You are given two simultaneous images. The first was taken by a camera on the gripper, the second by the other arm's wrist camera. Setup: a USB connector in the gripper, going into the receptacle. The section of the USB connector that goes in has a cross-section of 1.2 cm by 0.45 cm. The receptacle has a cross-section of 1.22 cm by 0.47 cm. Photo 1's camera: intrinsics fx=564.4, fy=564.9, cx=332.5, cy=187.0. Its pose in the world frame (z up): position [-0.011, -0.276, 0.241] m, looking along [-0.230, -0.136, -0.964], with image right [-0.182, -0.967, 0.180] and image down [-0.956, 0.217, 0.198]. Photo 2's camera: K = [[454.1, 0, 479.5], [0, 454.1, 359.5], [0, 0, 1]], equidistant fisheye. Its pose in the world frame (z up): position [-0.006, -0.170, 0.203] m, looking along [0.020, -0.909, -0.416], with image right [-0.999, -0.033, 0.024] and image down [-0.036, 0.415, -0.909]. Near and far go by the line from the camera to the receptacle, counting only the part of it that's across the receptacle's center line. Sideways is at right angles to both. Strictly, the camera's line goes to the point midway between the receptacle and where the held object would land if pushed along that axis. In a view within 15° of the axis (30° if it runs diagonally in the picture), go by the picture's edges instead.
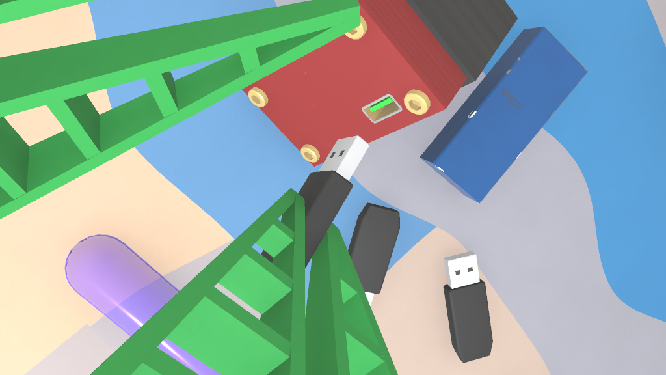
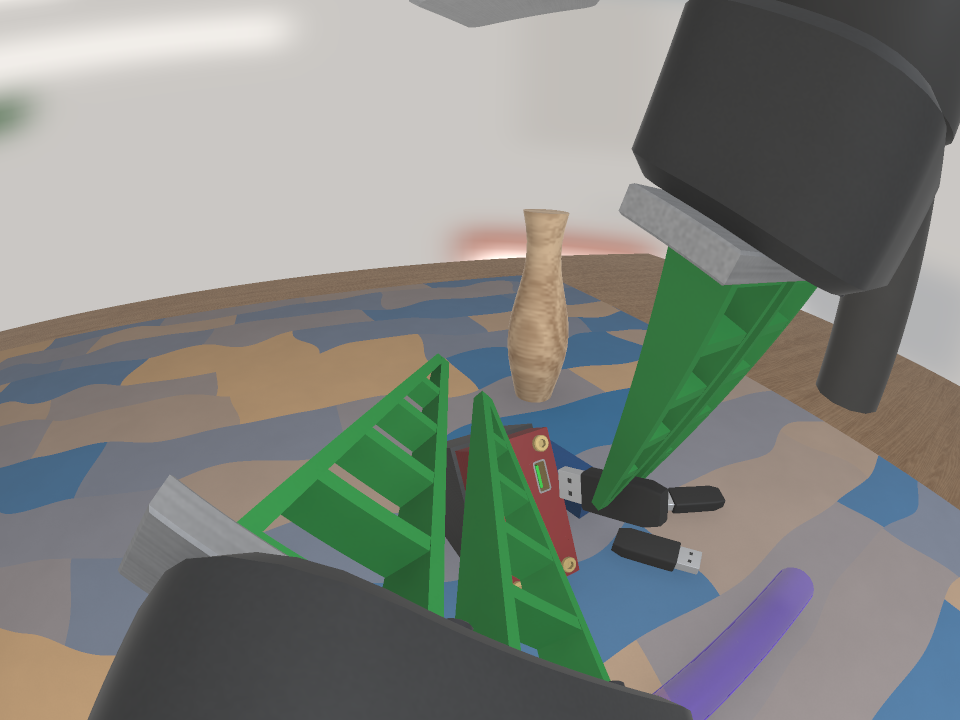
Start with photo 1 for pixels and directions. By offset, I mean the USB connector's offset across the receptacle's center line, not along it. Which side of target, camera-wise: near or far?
Far.
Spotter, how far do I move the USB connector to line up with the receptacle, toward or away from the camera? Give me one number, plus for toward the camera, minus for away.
+1.5 mm
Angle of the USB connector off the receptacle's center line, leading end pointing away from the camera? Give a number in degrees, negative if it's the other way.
-16
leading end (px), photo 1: (353, 141)
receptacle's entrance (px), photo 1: (381, 109)
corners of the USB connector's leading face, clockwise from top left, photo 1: (337, 138), (357, 134), (370, 144), (349, 148)
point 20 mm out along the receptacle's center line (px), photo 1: (344, 155)
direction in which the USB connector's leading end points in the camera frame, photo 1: [0.50, -0.83, 0.25]
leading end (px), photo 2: (562, 481)
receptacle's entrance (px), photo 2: (542, 476)
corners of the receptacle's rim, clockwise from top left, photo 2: (534, 463), (543, 460), (549, 488), (540, 491)
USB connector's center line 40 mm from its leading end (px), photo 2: (652, 504)
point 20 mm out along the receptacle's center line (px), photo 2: (571, 478)
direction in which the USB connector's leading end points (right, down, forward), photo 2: [-0.63, -0.03, 0.77]
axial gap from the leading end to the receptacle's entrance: 13.6 mm
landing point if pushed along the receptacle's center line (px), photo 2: (542, 479)
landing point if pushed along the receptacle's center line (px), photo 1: (377, 110)
